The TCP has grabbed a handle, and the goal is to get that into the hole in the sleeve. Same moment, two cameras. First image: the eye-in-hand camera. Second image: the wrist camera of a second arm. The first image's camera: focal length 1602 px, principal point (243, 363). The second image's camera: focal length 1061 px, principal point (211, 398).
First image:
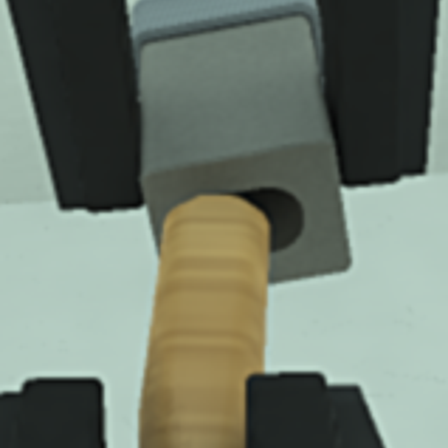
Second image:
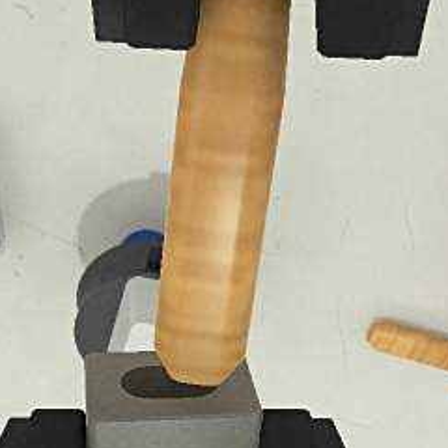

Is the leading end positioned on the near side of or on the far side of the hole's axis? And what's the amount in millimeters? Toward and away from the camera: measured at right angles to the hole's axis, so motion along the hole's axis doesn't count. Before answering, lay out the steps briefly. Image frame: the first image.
The first image: leading end at (218, 212), hole at (248, 223)
The second image: leading end at (196, 376), hole at (170, 381)
Let g be the gap along the axis, d the offset away from the first image's camera, and s the offset to the right in the first image
s ≈ -3.4 mm
In the first image it looks -1.6 mm out along the axis: 0.49 g + 0.87 d + 0.02 s = -1.6
In the second image it looks 0.7 mm out along the axis: 0.86 g + 0.5 d = 0.7
Solving: g = 2.7 mm, d = -3.3 mm
=> 3.3 mm to the near side
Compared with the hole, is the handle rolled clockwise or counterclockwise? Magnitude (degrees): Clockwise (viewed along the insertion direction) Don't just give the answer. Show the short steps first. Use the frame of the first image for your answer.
Across its leading end, its midline runs from (187, 211) to (249, 213)
Matched to the hole, that would run from (187, 216) to (248, 208)
So it's rolled about 10° clockwise
=> 10° clockwise
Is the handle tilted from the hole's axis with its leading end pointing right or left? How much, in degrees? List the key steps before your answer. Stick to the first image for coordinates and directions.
Leading end at (218, 212)
30 mm back along its center line: (204, 371)
If it were straight, that would be at (229, 361)
The difference has a component of 25.6 px left
At about 10.1 px/mm, that's 25.6 / 10.1 = 2.5 mm
Its tail end leans asin(2.5 / 30) = 5° that way, so its leading end points right
=> 5° right
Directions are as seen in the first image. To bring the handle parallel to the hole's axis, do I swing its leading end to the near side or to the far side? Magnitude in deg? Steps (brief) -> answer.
Leading end at (218, 212)
30 mm back along its center line: (204, 371)
If it were straight, that would be at (229, 361)
The difference has a component of 7.9 px to the far side
At about 8.37 px/mm, that's 7.9 / 8.37 = 0.9 mm
Its tail end leans asin(0.9 / 30) = 2° that way, so its leading end points to the near side
=> 2° to the far side
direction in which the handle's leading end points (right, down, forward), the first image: [0.03, -0.60, 0.80]
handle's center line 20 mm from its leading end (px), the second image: (214, 231)
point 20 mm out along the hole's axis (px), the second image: (172, 242)
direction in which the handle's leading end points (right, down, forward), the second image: [-0.12, 0.87, 0.48]
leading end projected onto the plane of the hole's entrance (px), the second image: (195, 394)
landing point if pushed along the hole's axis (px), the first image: (217, 200)
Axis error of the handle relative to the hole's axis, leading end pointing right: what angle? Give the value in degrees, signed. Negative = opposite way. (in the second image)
-5
